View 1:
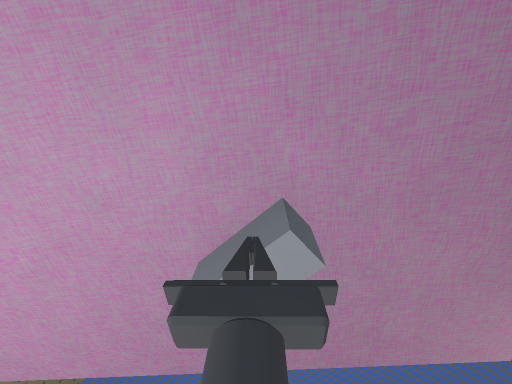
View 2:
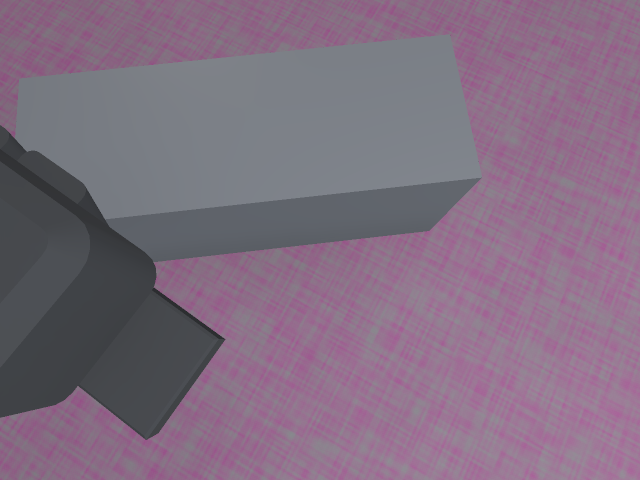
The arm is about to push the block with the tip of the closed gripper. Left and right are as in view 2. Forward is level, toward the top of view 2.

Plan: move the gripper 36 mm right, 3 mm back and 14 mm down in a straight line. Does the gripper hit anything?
No
